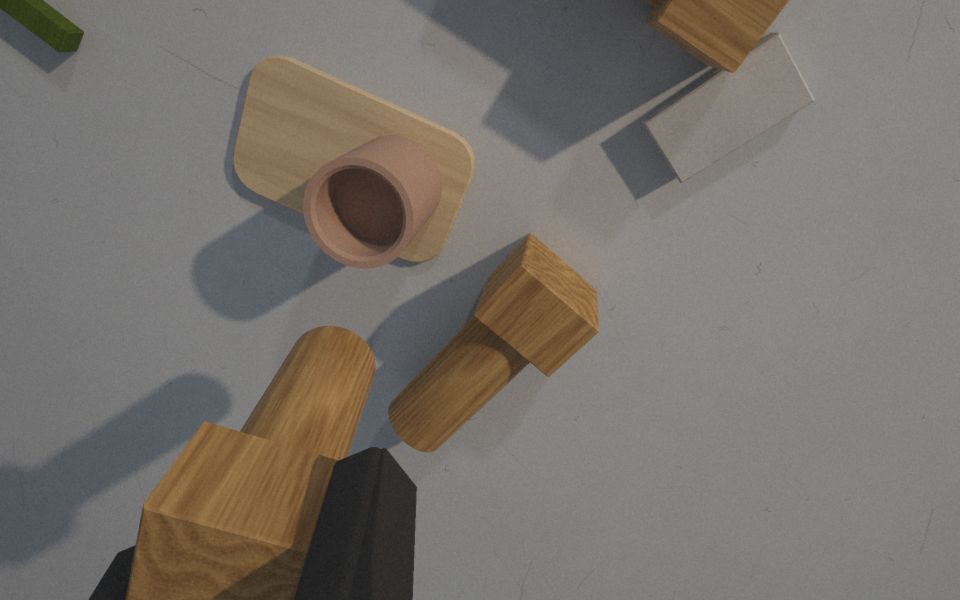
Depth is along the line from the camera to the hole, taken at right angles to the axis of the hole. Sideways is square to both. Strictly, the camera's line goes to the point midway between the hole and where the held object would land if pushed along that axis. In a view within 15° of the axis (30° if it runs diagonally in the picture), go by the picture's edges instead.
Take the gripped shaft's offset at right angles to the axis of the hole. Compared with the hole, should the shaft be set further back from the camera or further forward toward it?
Further forward
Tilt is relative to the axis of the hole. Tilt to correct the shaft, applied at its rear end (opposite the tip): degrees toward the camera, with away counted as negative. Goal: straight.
-6°
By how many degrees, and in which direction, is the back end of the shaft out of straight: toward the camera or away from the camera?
6°, toward the camera
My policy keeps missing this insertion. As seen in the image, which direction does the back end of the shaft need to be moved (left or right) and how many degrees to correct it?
Left, 6 degrees
